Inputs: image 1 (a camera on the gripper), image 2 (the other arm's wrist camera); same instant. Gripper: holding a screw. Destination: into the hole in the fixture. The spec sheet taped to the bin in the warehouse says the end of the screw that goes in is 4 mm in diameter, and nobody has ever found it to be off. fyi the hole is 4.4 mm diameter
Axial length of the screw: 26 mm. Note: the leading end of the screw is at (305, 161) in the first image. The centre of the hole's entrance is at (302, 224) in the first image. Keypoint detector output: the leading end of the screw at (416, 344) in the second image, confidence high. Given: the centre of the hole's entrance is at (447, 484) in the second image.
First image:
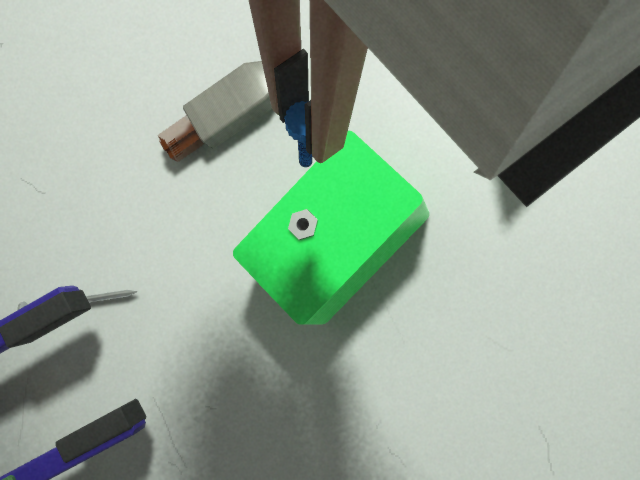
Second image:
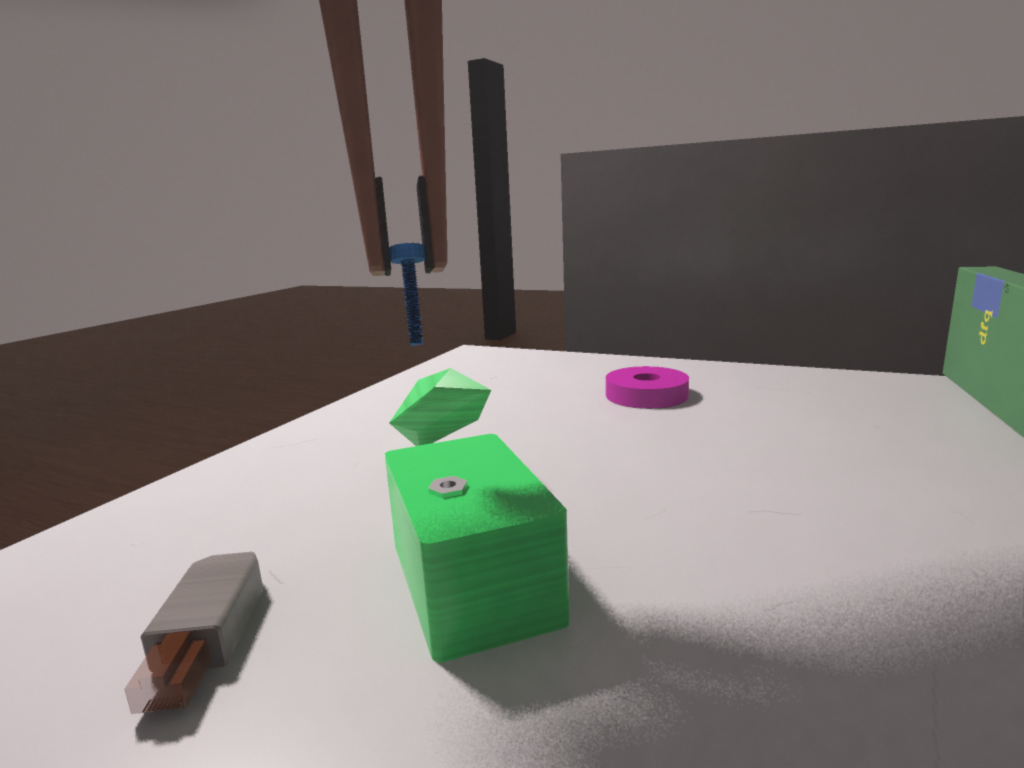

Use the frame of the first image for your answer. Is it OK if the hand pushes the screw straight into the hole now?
Not yet. Swing the screw's back end 13° left and 10° down in the image, pivoting on its tip. Move the screw 10 mm left and 13 mm down in the image. Then slide it straight in.
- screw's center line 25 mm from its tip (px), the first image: (304, 121)
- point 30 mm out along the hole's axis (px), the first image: (276, 209)
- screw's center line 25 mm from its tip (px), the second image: (407, 252)
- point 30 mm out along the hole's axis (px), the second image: (438, 374)
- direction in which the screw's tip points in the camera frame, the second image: [0.10, 0.99, 0.00]
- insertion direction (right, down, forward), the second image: [0.05, 0.96, 0.28]
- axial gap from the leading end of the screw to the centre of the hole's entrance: 35 mm
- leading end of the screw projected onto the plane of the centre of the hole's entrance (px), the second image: (427, 463)
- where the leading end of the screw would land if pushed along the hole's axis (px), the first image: (331, 185)
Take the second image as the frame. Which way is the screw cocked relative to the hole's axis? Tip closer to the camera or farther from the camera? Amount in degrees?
closer, 17°
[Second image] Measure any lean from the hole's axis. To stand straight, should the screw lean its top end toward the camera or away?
toward
